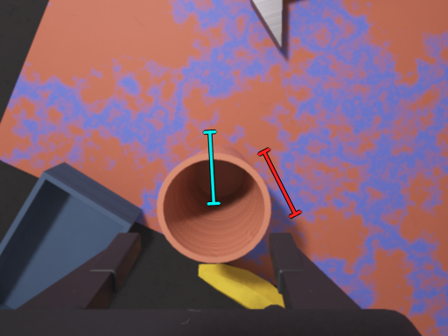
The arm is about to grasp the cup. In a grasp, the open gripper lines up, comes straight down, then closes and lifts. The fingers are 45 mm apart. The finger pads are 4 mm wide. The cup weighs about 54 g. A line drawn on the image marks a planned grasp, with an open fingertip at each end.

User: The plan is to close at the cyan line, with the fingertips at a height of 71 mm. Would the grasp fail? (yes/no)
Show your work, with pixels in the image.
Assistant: Open fingertips: [209, 132] and [213, 203]
Way in: clear.
The fingers overlap it by 26 mm from their tips.
Width at the pads: 3 mm
Once gripped, the pads press on it head-on.
Weight: about 54 g
Center of mass: [217, 187], 28 mm horizontally from the middle of where it's gripped
The pads can hold that.
Answer: no
